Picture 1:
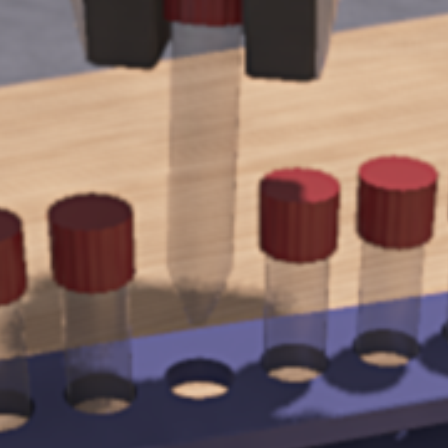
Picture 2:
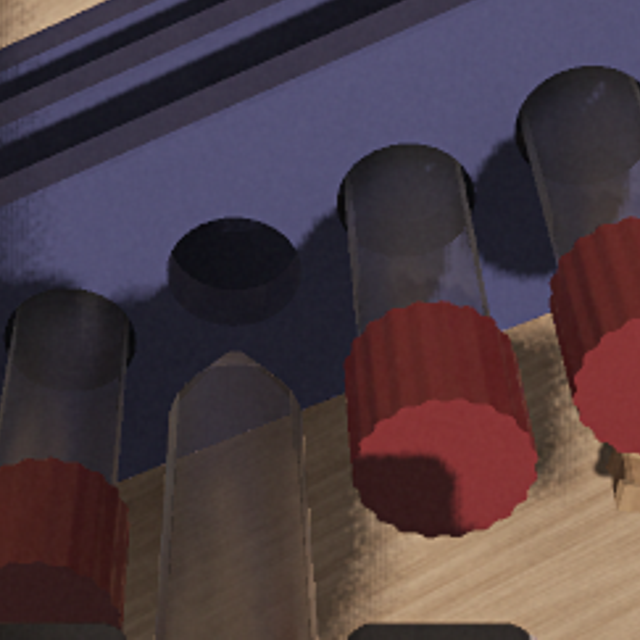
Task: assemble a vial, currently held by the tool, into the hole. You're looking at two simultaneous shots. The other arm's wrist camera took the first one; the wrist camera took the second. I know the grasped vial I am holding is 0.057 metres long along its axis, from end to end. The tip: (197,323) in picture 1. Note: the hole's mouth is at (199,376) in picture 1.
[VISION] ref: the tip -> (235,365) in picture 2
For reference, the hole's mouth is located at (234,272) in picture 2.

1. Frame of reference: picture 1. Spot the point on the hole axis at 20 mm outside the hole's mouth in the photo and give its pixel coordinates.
(198,266)
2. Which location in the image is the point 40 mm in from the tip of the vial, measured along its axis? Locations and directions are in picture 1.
(205,64)
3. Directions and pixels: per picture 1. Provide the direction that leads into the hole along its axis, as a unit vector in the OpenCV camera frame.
[-0.03, 0.83, 0.56]
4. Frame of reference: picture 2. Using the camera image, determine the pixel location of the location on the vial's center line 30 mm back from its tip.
(236,593)
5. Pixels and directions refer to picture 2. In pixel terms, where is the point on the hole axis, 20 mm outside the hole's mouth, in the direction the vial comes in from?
(233,434)
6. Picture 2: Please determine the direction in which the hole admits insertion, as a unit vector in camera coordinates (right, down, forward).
[0.00, -0.48, 0.88]
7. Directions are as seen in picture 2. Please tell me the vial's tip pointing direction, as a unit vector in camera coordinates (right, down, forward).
[0.00, -0.30, 0.95]
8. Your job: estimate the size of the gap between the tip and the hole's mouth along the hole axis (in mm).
10.7 mm
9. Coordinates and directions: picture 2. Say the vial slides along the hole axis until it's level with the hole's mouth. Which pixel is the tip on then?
(235,283)
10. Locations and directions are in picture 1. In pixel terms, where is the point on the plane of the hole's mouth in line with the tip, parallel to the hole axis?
(198,380)
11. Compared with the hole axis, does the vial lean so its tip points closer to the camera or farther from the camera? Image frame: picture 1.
closer
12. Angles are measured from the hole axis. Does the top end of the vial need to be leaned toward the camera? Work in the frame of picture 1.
Yes
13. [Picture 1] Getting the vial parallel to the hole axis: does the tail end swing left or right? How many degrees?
left, 2°
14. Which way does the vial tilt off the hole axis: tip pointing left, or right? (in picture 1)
left
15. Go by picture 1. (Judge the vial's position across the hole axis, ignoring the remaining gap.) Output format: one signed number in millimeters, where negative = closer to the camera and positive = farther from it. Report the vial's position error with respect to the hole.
-1.2
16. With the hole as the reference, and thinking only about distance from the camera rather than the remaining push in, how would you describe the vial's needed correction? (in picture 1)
Further from the camera
